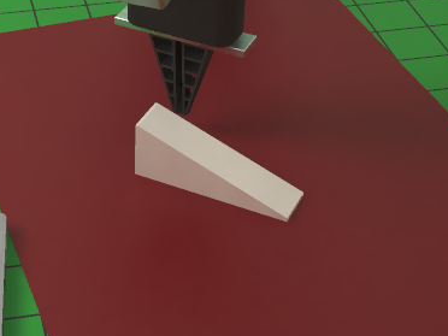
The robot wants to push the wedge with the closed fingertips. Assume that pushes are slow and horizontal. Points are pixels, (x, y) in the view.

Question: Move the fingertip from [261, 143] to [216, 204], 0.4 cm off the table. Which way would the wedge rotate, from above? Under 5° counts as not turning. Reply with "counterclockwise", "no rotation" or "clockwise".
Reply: clockwise
